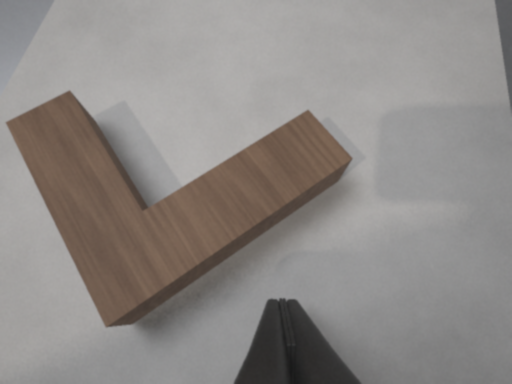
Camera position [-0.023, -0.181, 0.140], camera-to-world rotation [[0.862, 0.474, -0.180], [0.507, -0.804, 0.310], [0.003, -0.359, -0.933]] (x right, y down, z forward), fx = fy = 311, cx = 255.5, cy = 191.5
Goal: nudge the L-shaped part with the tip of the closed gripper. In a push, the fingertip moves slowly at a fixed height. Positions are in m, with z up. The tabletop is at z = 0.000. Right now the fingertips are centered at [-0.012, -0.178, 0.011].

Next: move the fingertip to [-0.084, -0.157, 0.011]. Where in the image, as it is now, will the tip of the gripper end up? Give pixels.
[163, 188]

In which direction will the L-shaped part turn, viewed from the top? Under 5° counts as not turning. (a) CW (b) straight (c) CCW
b
